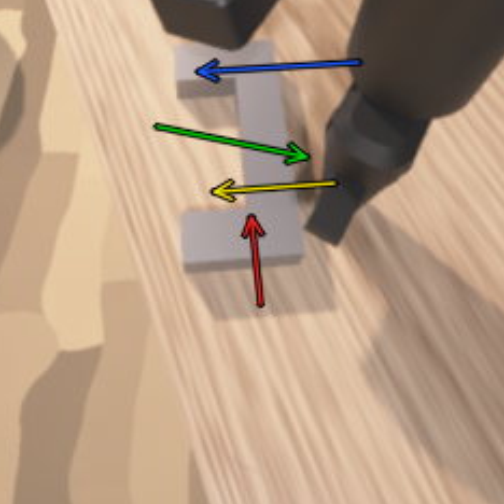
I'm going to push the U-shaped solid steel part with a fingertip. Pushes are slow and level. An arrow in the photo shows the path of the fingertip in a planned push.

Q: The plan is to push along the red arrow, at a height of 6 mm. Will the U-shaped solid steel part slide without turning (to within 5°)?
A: Yes
